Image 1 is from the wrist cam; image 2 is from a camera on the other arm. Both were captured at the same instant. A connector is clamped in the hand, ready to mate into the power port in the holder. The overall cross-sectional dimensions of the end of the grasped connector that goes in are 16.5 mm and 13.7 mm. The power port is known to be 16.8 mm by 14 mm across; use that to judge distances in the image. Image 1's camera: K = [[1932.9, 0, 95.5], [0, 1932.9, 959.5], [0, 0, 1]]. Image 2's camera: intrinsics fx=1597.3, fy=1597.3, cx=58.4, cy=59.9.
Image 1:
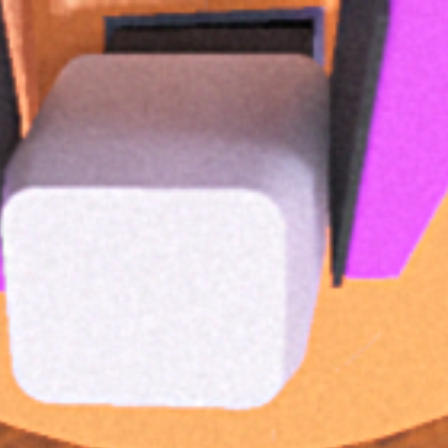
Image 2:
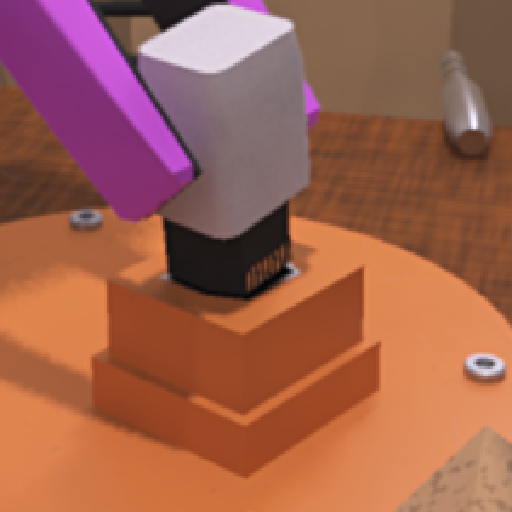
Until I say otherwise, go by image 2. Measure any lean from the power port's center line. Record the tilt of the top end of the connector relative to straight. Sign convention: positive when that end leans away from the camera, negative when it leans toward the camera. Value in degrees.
-8°

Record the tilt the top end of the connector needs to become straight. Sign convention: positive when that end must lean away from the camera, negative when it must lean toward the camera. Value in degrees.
8°

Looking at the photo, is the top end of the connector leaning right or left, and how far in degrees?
Left, 4°

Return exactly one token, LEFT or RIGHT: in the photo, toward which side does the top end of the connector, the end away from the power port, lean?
LEFT

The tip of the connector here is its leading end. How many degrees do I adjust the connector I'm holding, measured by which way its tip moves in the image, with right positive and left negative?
-4°
